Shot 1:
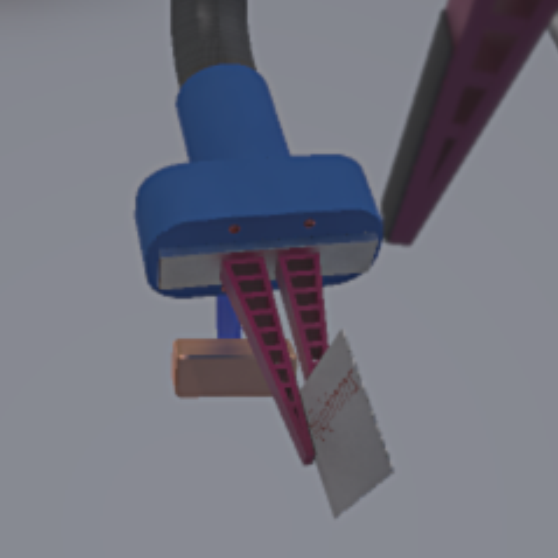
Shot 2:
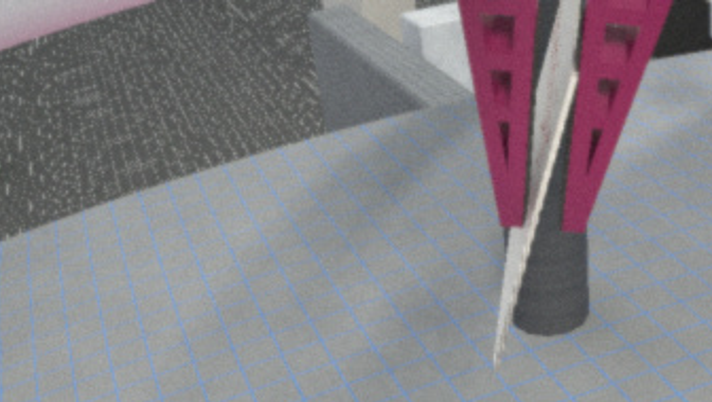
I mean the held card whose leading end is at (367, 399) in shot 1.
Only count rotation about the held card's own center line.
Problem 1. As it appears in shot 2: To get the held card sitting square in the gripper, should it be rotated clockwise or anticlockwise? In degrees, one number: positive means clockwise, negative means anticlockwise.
-9.2
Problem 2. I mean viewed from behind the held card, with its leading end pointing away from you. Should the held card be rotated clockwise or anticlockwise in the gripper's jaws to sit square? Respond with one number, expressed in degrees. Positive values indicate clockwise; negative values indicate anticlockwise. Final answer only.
-9.2
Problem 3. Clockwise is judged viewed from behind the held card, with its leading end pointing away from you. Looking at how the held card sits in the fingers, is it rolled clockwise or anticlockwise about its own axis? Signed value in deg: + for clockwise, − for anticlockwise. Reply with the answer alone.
9.2
